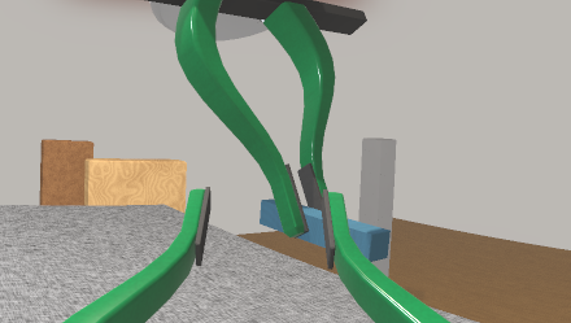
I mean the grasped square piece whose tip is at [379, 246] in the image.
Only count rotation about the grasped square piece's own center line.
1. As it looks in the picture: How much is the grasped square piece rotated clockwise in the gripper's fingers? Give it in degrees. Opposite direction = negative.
-0.6
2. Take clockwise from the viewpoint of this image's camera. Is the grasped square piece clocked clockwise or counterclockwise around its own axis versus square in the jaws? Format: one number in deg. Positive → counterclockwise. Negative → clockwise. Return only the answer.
0.6
